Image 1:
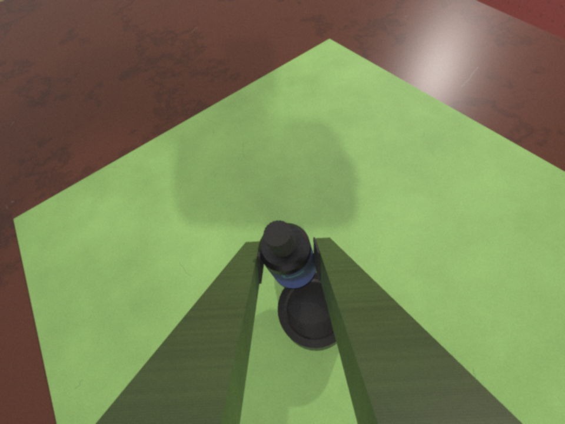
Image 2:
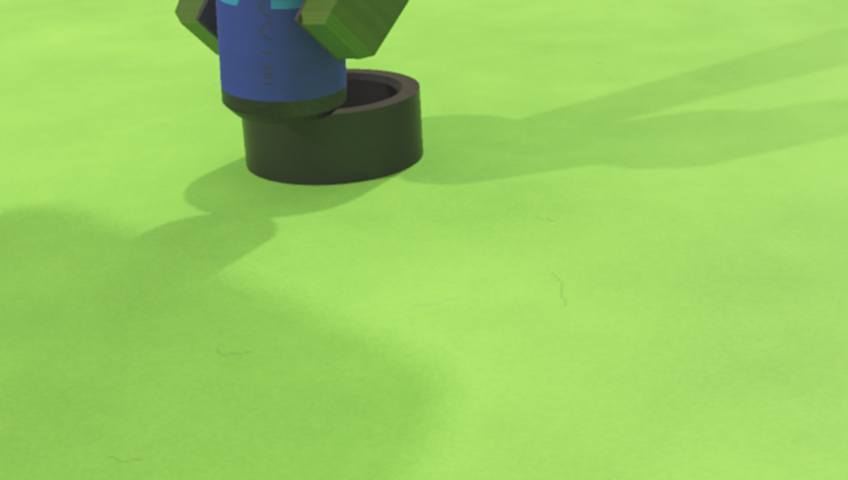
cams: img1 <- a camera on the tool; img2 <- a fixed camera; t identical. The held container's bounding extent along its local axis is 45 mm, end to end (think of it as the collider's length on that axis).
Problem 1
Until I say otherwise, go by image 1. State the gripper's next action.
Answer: Tilt the held container's rear end 4.0° to the right, pivoting on its bottom. Move the held container 4.7 mm to the right and 21.7 mm toward the viewer. Then slide it straight in.
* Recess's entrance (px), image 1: (313, 307)
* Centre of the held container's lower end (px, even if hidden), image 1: (295, 268)
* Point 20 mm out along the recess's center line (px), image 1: (311, 298)
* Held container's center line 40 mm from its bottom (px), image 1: (279, 238)
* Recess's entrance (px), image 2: (329, 90)
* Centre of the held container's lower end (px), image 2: (284, 107)
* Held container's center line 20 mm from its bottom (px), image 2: (281, 5)
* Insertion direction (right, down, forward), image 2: [0.05, 0.93, 0.36]
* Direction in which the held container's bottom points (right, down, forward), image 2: [-0.01, 0.92, 0.39]
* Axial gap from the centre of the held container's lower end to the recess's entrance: 2.4 mm
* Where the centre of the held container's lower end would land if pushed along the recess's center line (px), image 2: (285, 120)
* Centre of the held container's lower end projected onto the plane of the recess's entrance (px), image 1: (295, 270)

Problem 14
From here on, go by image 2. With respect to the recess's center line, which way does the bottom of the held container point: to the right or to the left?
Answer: Left

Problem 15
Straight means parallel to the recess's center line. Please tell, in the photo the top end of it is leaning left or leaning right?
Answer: right
